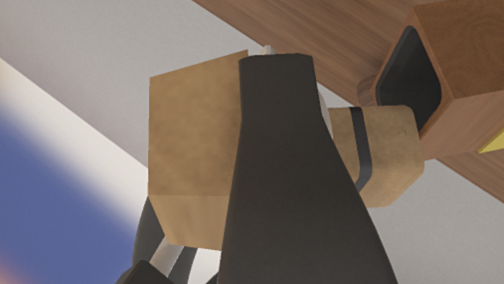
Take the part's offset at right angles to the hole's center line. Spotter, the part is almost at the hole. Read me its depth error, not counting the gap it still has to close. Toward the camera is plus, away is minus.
-7.1 mm
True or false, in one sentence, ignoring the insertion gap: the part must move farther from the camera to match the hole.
False, it must not move farther from the camera.
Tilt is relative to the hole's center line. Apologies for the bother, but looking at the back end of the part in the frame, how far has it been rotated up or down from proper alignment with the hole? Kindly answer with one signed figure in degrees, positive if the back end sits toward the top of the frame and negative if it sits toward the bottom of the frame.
+9°
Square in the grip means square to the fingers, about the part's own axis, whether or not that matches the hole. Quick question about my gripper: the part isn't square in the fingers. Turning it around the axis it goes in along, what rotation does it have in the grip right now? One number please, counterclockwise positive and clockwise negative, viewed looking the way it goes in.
-9°
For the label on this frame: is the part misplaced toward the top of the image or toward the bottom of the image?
Bottom
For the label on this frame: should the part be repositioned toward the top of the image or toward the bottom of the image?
Top
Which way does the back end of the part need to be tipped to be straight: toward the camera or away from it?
The back end needs to be tipped toward the camera.
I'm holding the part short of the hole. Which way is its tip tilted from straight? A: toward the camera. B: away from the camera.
A
